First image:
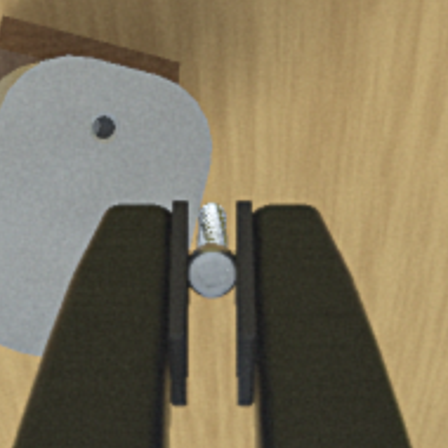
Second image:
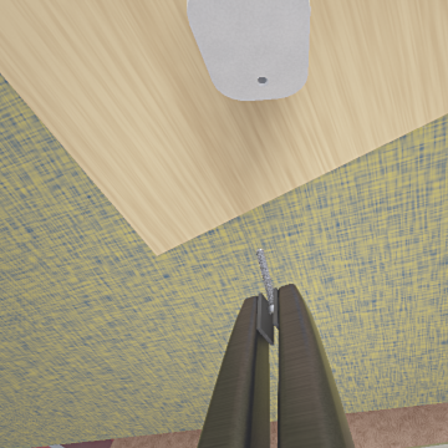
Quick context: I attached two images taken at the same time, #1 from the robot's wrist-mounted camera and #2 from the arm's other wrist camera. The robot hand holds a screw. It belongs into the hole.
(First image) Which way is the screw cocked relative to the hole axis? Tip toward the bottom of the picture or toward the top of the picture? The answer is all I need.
Up
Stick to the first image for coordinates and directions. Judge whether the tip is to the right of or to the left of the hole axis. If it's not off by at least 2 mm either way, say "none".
none
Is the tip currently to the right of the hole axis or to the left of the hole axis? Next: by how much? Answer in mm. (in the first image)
0.8 mm left
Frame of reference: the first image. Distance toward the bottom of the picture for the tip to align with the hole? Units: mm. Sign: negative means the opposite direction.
-8.0
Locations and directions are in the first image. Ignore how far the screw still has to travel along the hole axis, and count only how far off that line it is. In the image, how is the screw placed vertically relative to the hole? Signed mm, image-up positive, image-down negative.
-8.0 mm
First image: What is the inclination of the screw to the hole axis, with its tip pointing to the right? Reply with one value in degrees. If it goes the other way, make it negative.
+16
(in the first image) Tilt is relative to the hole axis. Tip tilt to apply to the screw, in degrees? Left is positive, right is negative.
+16°
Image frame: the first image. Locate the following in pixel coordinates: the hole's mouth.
(104, 127)
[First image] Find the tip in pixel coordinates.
(212, 215)
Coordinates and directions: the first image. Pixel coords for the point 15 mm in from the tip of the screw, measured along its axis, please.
(212, 251)
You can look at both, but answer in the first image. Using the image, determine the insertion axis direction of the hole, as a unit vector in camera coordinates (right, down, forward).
[-0.28, -0.11, 0.95]
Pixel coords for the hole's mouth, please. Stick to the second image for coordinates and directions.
(262, 81)
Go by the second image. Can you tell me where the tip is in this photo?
(259, 250)
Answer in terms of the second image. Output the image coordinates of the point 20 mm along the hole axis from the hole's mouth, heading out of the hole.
(263, 133)
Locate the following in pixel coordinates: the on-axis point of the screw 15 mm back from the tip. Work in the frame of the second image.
(269, 290)
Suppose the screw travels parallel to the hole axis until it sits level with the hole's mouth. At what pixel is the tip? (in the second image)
(256, 66)
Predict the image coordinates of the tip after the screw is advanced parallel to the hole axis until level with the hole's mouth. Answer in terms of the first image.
(100, 176)
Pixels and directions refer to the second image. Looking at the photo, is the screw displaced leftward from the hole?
Yes
